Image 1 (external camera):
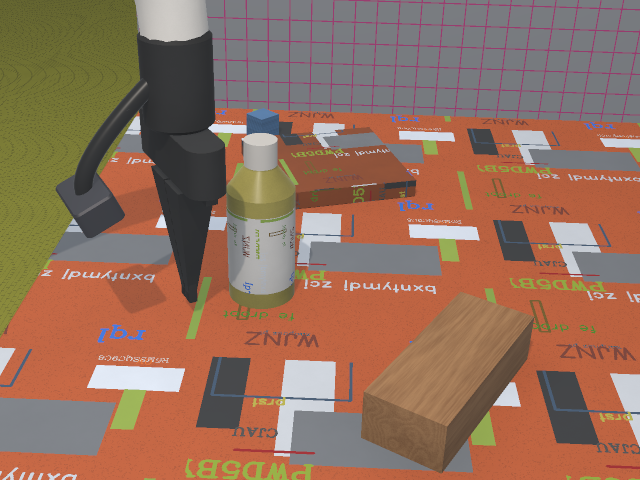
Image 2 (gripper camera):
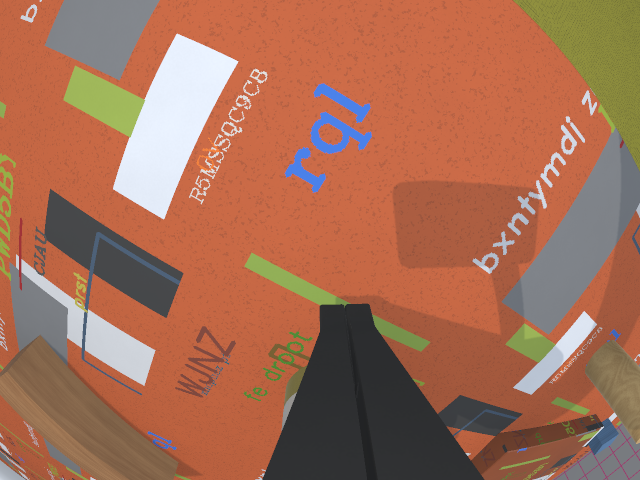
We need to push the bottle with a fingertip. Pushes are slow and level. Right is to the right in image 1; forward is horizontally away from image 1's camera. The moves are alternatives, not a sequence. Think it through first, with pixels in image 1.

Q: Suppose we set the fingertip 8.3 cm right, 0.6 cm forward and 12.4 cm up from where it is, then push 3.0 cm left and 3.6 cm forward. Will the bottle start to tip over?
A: Center of mass: (261, 231)
Path: (286, 164) to (252, 145)
The push is 13.8 cm up, and the edge of the base is 2.9 cm past the center of mass.
Tipping takes table friction over about 0.2, and most tables have more.
Answer: Yes.

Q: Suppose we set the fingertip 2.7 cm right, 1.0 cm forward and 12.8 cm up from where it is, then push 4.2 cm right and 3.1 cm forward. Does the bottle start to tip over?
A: Center of mass: (261, 231)
Path: (217, 156) to (272, 142)
The push is 14.2 cm up, and the edge of the base is 2.9 cm past the center of mass.
Tipping takes table friction over about 0.2, and most tables have more.
Answer: Yes

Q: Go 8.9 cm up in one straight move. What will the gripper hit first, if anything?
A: Path of the gripper's tip: (189, 297) to (184, 204)
Height above the table: 1.4 cm to 10.3 cm
Nothing is in the way.
Answer: Nothing
